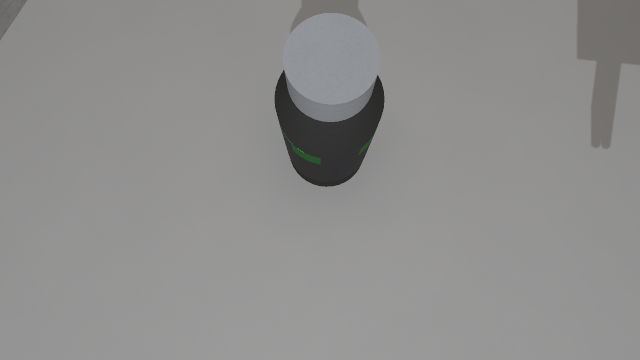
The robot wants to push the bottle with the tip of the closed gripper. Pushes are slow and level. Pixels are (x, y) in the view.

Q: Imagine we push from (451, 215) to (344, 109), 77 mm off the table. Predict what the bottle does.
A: It starts to tip over.
